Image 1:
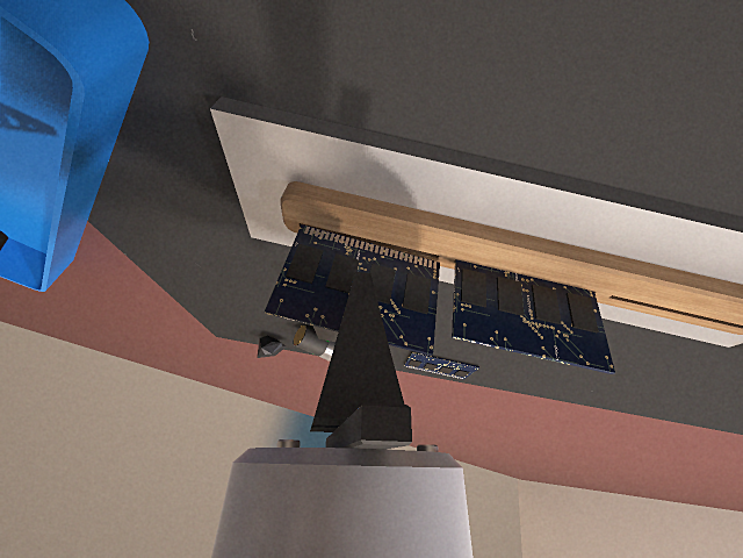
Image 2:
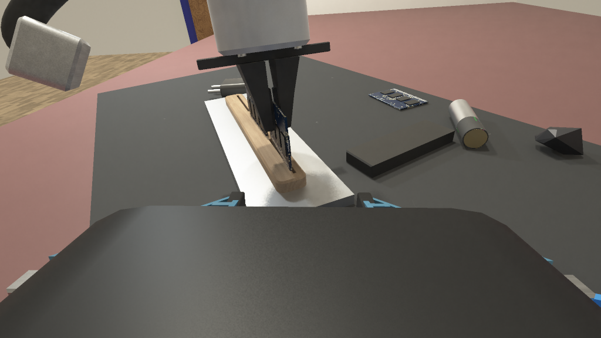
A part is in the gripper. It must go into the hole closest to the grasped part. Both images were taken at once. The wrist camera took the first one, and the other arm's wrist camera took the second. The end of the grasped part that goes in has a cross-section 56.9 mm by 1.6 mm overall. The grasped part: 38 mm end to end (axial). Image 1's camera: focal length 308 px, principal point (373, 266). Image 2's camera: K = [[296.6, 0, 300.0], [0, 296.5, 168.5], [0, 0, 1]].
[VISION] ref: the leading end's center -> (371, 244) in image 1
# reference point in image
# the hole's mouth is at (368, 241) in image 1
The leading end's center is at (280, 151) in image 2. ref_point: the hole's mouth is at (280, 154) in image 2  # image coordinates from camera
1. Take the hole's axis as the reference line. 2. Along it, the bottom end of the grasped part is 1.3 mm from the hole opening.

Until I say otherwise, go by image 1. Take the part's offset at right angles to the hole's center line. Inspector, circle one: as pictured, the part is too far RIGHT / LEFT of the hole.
Right

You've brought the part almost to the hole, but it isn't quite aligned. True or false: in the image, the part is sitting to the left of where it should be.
False

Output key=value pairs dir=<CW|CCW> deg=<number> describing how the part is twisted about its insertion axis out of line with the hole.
dir=CW deg=4

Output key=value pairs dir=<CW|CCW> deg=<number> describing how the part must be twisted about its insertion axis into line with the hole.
dir=CCW deg=4
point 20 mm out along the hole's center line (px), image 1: (358, 283)
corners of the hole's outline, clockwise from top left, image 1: (299, 223), (438, 255), (436, 258), (300, 227)
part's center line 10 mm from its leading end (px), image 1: (366, 264)
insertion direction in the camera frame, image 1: [0.18, -0.81, 0.56]
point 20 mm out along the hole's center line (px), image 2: (277, 129)
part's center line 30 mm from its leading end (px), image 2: (275, 114)
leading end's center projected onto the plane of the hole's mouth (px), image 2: (280, 153)
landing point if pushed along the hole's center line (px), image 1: (372, 241)

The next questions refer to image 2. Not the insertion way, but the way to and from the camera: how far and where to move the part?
1.3 mm closer to the camera

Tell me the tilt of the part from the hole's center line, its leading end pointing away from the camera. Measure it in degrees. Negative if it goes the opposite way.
0

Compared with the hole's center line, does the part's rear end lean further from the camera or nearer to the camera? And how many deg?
0°
